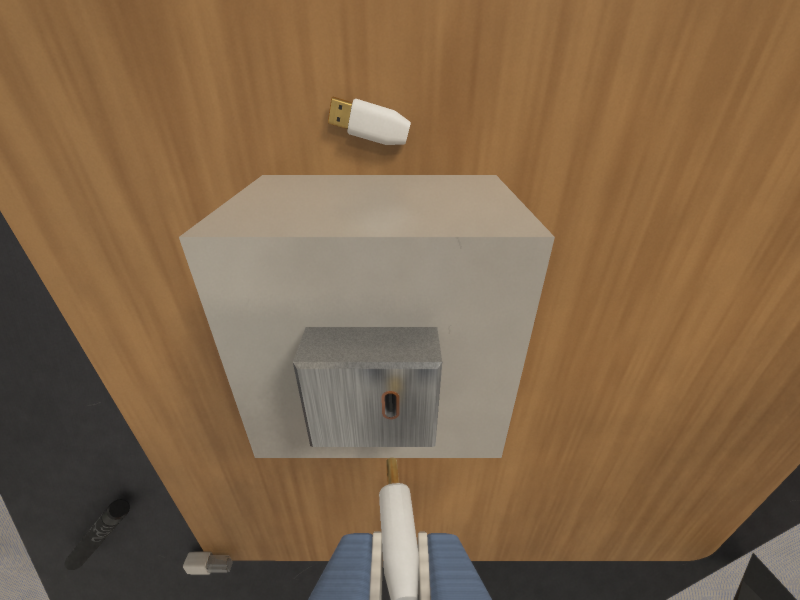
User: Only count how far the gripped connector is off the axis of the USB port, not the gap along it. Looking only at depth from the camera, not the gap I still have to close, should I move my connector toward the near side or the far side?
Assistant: Toward the near side.
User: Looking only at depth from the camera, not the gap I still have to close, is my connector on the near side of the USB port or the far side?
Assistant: It's on the far side.
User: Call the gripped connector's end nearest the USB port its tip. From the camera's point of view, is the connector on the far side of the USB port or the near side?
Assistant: The far side
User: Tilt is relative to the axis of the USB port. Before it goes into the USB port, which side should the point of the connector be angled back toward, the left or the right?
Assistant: It should be angled back toward the right.
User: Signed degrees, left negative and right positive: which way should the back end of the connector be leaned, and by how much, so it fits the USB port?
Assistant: -6°
